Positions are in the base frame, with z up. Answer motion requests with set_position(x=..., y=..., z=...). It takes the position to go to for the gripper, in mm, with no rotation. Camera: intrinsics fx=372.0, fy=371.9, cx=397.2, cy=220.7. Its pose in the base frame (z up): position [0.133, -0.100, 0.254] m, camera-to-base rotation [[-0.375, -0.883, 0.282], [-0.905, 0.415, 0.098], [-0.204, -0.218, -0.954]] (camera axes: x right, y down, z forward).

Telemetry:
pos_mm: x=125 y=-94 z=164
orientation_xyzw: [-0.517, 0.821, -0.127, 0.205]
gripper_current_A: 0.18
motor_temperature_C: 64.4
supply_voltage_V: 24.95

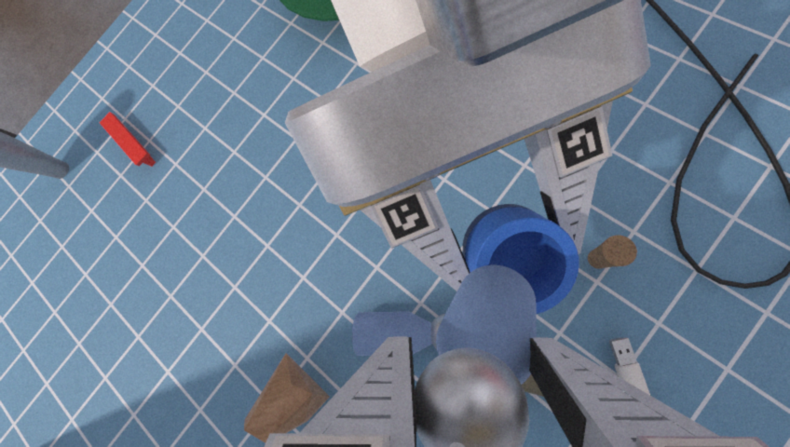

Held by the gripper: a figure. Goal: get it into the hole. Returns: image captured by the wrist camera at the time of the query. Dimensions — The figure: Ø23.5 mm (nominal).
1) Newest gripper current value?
0.18 A

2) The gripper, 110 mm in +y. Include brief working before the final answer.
Now at x=125 y=-94 z=164
Move by x=0 y=110 z=0
x: 125 + 0 = 125
y: -94 + 110 = 16
z: 164 + 0 = 164
Final answer: set_position(x=125, y=16, z=164)

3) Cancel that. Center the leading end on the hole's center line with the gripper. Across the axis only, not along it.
set_position(x=128, y=-107, z=166)
